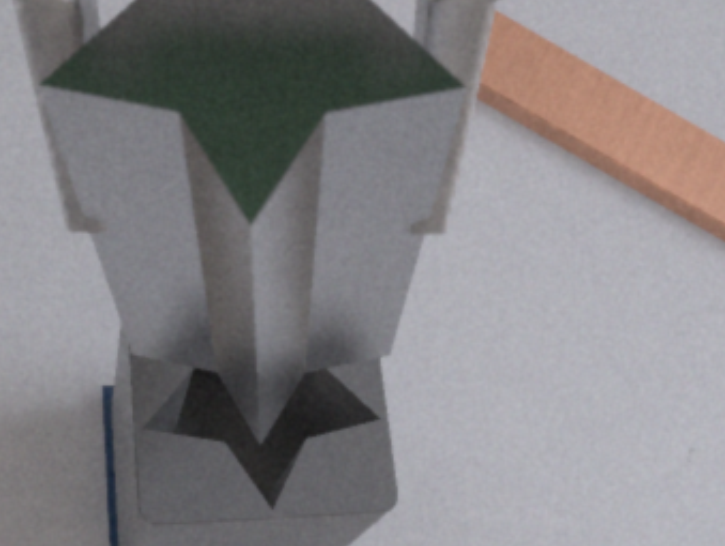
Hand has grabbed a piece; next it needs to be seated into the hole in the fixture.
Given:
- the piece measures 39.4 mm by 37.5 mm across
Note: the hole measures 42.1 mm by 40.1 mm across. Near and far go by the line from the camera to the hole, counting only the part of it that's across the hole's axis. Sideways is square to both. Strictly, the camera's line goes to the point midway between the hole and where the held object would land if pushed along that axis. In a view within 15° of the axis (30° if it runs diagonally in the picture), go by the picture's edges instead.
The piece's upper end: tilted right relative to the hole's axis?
no

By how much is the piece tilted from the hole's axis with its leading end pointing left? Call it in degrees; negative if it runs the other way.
-9

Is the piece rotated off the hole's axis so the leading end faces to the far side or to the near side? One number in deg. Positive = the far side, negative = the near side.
5

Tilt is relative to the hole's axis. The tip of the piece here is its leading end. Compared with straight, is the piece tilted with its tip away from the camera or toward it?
It's tilted with its tip away from the camera.

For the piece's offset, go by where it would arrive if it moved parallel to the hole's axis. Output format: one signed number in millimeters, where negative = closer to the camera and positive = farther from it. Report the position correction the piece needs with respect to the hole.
-1.2

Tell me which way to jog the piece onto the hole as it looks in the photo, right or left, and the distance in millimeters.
Right, 4.6 millimeters

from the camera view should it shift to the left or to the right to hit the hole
to the right

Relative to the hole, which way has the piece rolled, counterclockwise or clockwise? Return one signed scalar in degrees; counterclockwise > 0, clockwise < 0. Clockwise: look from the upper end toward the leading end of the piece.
-6
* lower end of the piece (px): [261, 316]
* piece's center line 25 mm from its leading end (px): [259, 244]
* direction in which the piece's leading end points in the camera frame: [0.00, 0.32, 0.95]
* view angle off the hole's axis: 22°
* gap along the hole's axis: 24.1 mm
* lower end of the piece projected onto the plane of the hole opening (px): [239, 370]
